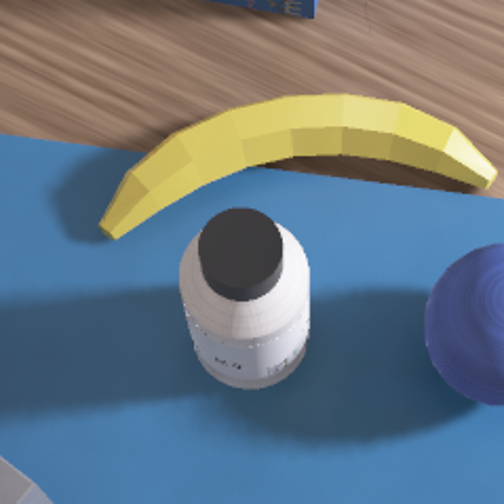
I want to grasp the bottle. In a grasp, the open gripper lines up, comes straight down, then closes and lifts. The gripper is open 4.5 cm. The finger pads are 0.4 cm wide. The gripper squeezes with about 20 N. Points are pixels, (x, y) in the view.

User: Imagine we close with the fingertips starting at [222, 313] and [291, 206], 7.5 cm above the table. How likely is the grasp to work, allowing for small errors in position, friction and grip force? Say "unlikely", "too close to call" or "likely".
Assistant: too close to call
